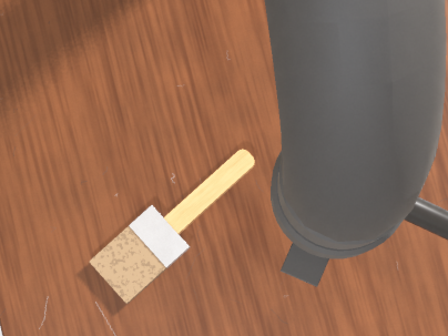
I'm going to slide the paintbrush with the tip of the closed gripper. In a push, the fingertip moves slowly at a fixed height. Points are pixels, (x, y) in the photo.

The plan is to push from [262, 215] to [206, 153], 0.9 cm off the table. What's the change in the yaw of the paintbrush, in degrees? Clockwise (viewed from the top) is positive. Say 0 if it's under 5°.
-24
